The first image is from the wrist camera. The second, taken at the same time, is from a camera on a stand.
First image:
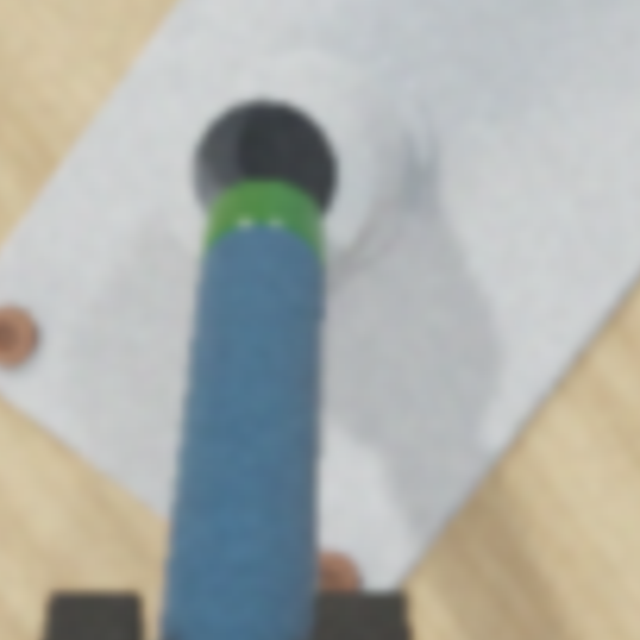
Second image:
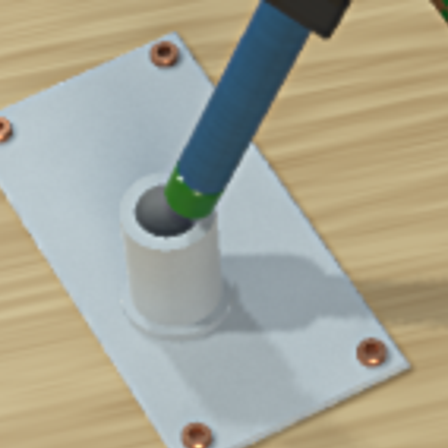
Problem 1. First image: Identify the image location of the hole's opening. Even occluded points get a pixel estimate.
(264, 173)

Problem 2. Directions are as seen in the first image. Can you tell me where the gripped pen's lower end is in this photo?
(264, 231)

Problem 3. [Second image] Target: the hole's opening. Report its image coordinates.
(167, 210)

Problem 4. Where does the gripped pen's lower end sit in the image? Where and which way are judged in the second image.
(188, 199)

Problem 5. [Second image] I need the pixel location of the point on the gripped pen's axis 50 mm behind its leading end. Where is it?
(276, 33)

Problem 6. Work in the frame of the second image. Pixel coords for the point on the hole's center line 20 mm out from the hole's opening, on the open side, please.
(160, 142)

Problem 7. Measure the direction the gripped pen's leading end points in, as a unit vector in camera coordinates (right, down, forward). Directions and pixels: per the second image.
[-0.33, 0.40, 0.86]

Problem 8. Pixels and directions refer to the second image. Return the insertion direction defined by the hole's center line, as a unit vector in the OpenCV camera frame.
[0.03, 0.45, 0.89]

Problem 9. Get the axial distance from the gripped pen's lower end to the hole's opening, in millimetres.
5 mm

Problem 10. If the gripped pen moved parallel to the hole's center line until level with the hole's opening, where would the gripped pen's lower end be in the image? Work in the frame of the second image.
(190, 214)

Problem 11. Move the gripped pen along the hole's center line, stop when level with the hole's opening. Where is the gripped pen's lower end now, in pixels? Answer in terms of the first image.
(273, 225)

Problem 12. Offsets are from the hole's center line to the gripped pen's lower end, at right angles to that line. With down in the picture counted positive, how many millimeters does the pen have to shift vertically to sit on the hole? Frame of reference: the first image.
-4 mm

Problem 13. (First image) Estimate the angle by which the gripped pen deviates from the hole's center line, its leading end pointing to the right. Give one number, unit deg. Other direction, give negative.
-7

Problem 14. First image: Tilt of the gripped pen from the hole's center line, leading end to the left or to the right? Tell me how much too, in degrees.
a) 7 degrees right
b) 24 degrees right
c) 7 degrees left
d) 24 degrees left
c

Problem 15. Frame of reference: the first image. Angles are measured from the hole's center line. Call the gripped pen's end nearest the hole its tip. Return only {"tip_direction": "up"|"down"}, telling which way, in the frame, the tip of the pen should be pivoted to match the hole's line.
{"tip_direction": "down"}

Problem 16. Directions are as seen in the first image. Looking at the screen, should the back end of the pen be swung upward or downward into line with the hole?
upward

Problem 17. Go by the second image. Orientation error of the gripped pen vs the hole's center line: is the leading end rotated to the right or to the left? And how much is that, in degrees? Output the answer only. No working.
left, 21 degrees

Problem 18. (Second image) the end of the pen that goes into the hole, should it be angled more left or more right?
right
